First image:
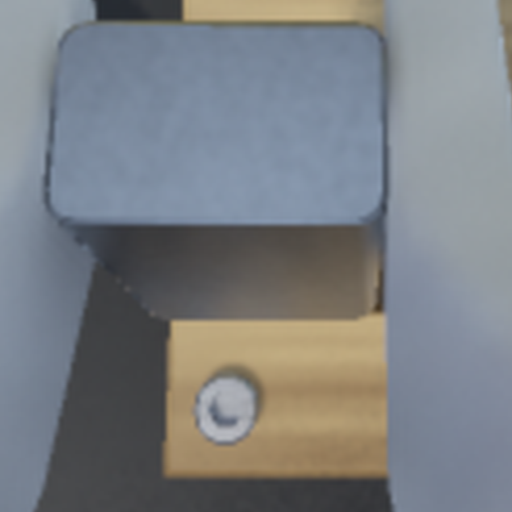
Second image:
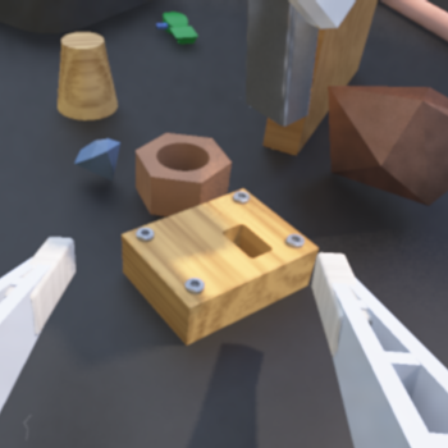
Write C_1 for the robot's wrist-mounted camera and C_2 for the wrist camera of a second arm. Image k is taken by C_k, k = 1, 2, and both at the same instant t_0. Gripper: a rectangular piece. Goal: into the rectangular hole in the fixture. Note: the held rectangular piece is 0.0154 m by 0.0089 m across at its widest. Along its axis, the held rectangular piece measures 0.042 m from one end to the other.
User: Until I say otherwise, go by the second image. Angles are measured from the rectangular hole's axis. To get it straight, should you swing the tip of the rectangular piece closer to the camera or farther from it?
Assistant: closer

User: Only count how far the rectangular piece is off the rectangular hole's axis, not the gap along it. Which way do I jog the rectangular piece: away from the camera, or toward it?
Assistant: away

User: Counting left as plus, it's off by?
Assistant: -1.4 mm

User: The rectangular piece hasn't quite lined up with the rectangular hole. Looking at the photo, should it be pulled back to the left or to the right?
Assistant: It should be pulled back to the left.

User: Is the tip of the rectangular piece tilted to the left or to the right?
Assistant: The tip is tilted to the right.

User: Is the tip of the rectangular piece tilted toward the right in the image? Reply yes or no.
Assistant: yes

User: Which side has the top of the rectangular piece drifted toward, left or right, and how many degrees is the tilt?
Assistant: Left, 6°
